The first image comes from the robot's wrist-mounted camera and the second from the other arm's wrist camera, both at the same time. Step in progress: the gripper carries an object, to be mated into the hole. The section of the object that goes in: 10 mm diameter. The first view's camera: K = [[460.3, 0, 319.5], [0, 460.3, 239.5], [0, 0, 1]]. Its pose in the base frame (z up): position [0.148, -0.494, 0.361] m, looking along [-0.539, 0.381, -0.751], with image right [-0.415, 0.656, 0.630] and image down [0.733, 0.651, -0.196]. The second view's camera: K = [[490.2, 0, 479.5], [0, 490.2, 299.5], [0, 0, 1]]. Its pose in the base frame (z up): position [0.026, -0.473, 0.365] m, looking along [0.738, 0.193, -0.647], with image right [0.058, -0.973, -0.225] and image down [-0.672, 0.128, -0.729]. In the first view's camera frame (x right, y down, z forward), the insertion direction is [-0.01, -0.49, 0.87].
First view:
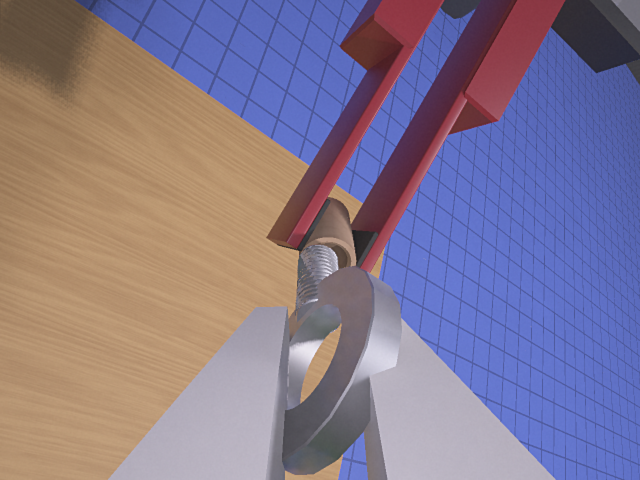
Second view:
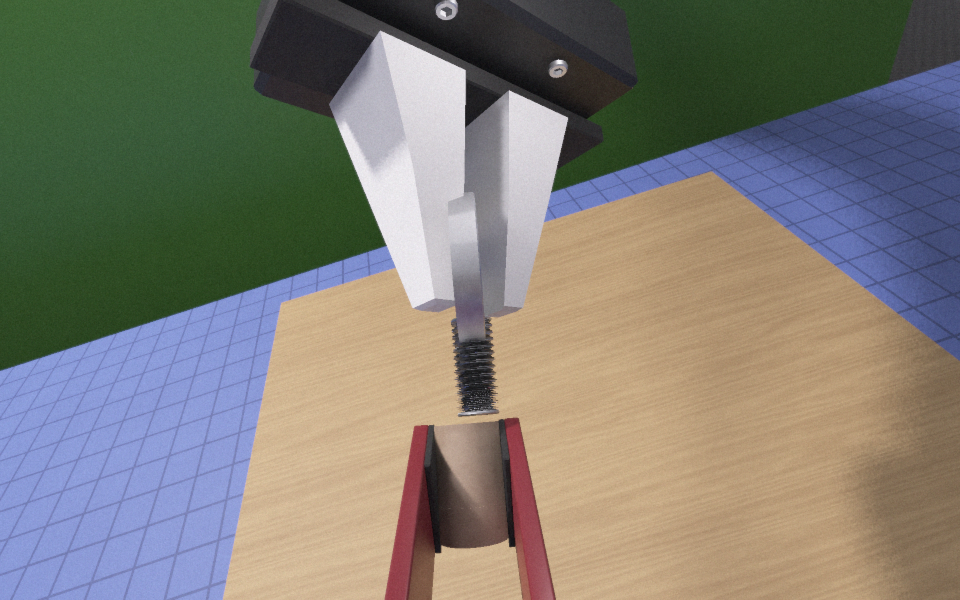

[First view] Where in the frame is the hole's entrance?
(327, 262)
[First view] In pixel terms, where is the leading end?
(317, 260)
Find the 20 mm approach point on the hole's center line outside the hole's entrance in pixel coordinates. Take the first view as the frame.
(330, 312)
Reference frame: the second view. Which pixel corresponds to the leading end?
(478, 415)
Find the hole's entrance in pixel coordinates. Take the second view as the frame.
(466, 423)
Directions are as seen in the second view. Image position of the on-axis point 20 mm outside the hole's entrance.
(460, 336)
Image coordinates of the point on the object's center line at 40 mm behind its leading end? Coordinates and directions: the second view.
(465, 248)
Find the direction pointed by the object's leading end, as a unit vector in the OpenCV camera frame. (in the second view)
[0.08, 0.97, -0.24]
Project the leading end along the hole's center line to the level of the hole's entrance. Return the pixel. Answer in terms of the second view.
(479, 422)
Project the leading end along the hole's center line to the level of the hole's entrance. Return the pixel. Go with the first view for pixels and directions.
(317, 257)
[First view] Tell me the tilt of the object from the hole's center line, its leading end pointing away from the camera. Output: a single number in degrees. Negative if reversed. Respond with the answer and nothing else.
0
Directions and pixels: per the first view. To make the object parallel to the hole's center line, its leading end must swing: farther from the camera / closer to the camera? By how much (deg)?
0°
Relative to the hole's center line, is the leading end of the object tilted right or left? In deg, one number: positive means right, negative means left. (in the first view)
0
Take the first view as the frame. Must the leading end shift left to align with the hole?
no
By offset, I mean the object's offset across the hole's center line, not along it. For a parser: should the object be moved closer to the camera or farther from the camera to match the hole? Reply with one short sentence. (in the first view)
It should be moved farther from the camera.
